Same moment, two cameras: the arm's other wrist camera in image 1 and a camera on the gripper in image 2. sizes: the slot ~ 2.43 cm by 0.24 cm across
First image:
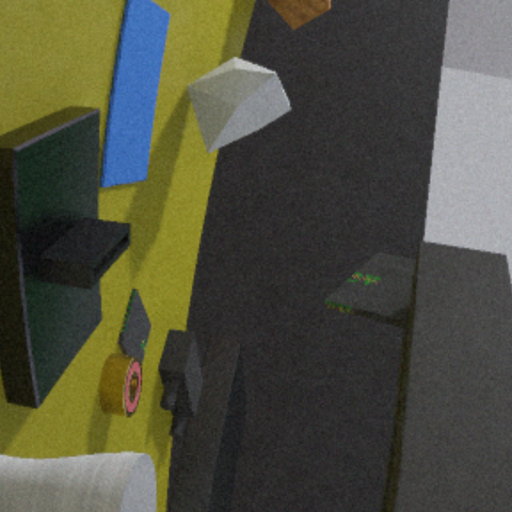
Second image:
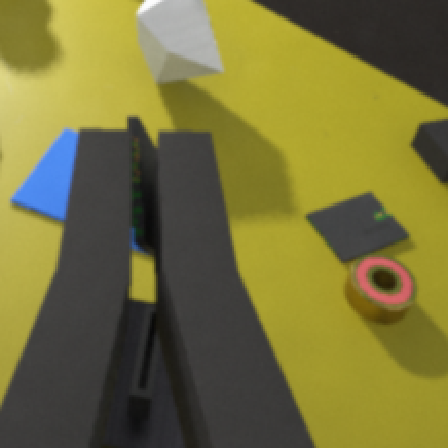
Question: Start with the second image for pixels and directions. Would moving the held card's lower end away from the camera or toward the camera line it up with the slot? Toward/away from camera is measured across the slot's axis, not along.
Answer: toward

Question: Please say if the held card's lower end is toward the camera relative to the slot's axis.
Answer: no

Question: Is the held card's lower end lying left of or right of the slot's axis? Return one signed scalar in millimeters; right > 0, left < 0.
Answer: -2

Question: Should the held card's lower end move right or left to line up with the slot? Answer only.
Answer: right

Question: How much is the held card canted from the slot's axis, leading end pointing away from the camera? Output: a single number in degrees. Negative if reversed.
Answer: 31.2

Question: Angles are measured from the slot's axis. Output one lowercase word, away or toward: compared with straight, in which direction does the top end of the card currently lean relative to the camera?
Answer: toward

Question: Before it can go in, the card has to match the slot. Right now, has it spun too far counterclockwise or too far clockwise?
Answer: counterclockwise

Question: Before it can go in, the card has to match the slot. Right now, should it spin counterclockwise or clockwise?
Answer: clockwise

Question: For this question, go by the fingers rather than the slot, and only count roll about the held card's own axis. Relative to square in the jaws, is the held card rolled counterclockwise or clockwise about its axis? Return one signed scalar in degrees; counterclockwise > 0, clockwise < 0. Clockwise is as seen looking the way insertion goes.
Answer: 3.4

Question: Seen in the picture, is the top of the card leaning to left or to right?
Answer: left

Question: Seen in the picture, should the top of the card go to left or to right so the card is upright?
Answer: right
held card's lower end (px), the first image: [353, 278]
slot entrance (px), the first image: [111, 254]
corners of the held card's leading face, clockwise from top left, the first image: [324, 299], [377, 251], [378, 259], [325, 307]
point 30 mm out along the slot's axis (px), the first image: [224, 269]
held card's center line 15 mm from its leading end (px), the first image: [406, 290]
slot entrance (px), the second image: [148, 349]
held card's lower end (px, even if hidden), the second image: [160, 207]
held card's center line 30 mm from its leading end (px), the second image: [137, 179]
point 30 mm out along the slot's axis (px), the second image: [156, 290]
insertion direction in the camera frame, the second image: [-0.05, 0.74, 0.67]
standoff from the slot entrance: 62 mm
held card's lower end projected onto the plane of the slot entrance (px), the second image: [144, 344]
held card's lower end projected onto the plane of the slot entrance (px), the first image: [113, 246]
